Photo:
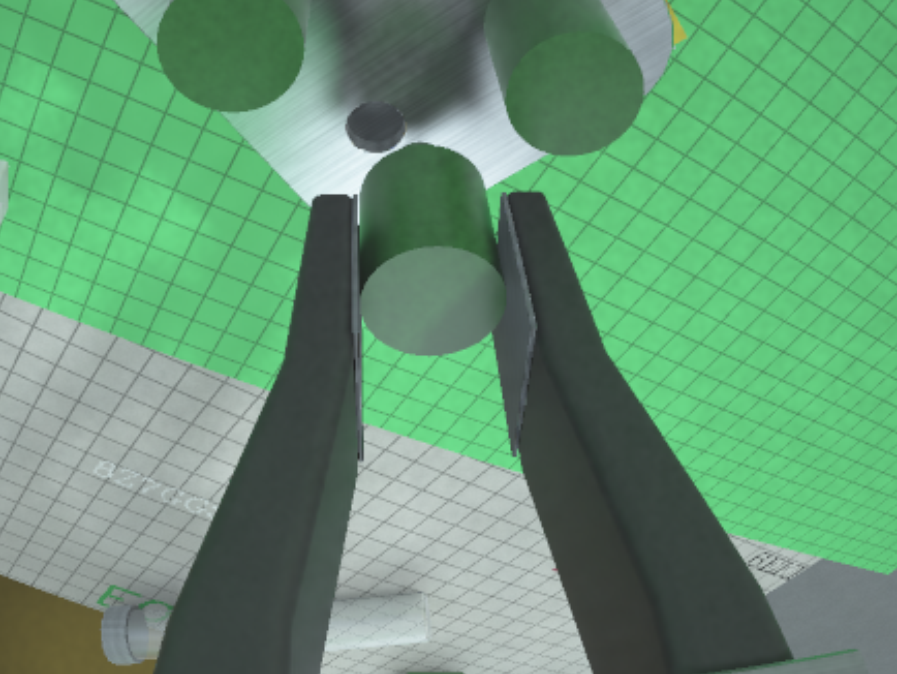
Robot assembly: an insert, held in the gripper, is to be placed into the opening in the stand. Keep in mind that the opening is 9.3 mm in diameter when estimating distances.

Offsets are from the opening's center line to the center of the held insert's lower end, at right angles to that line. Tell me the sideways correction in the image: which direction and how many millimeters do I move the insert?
Left, 6 mm

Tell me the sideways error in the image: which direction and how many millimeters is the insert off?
Right, 6 mm

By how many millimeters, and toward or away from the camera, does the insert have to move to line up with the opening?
3 mm toward the camera.

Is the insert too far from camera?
Yes
